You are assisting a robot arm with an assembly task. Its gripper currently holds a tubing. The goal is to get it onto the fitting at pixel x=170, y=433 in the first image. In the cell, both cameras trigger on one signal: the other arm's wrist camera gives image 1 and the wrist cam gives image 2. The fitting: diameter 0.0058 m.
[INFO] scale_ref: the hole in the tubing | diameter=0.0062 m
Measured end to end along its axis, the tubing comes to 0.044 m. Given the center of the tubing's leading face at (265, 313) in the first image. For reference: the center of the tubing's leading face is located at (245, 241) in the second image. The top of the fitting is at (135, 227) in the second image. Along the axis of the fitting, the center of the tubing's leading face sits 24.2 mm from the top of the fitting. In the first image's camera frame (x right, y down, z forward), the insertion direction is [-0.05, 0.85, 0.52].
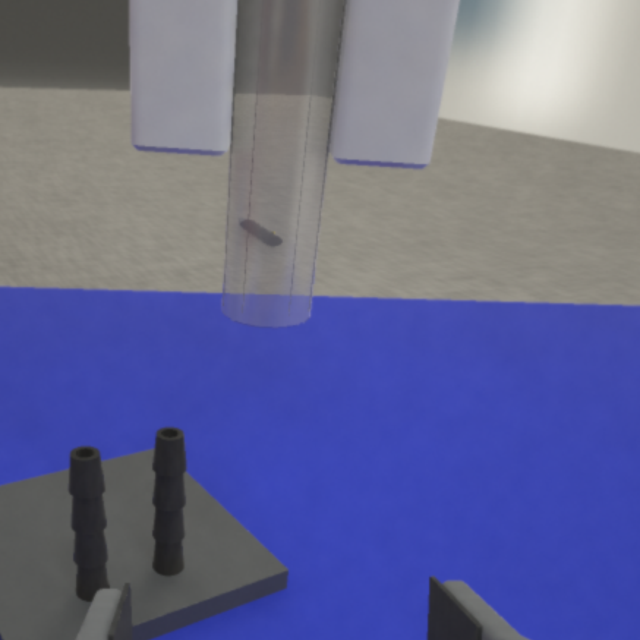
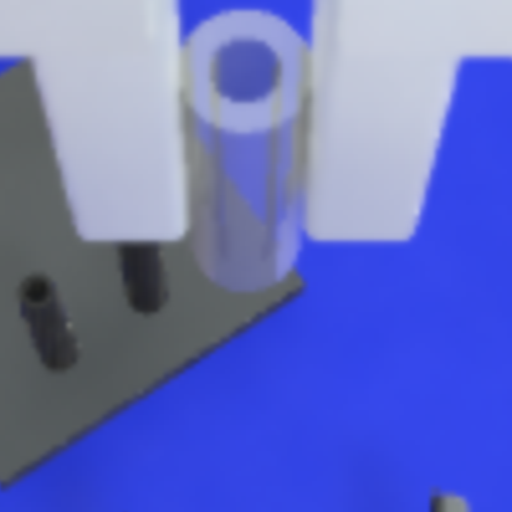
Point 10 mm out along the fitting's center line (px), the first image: (170, 375)
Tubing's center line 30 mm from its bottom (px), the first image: (287, 46)
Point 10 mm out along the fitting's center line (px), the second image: (130, 198)
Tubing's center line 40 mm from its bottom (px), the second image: (245, 90)
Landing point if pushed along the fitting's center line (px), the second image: (245, 308)
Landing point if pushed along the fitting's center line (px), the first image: (252, 472)
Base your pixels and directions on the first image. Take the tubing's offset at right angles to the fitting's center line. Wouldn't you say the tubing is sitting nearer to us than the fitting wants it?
Yes
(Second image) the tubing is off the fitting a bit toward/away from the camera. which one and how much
toward, 12 mm
